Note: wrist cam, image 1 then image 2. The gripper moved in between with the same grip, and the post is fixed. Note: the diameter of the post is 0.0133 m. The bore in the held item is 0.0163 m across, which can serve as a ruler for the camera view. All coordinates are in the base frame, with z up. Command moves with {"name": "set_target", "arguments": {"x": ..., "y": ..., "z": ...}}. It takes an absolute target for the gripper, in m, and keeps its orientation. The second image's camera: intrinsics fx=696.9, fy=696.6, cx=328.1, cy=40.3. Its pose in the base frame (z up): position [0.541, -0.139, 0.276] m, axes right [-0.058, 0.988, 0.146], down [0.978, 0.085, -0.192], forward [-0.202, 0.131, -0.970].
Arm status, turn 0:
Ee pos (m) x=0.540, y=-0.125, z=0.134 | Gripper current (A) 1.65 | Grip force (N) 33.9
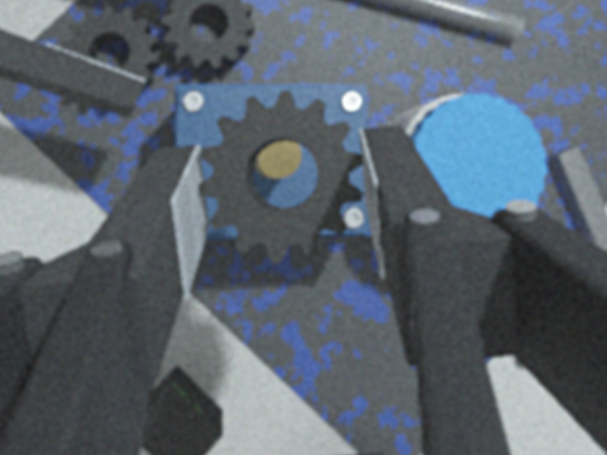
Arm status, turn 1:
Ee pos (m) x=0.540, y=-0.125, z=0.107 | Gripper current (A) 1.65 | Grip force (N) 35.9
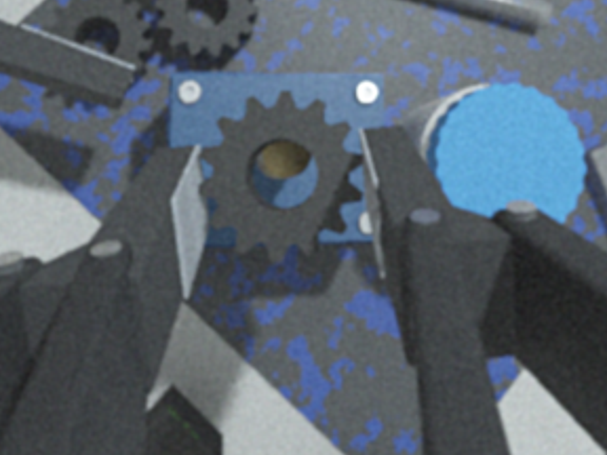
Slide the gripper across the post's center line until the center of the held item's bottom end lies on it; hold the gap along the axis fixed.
{"name": "set_target", "arguments": {"x": 0.534, "y": -0.124, "z": 0.107}}

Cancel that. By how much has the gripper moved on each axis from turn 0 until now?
x=0.000, y=0.000, z=-0.027

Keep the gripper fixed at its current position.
{"name": "set_target", "arguments": {"x": 0.540, "y": -0.125, "z": 0.107}}
